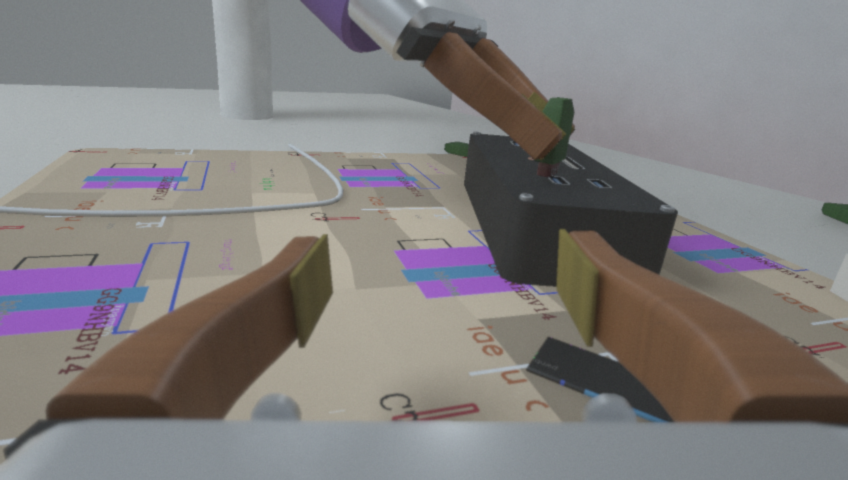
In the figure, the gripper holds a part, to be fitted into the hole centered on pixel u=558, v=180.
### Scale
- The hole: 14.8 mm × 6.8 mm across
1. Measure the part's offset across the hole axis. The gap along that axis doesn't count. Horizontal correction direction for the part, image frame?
right
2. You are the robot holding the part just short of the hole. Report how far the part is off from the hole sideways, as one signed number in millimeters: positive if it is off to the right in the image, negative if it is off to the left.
-5.7 mm
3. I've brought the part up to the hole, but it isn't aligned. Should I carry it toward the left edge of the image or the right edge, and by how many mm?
The right edge, 5.7 mm
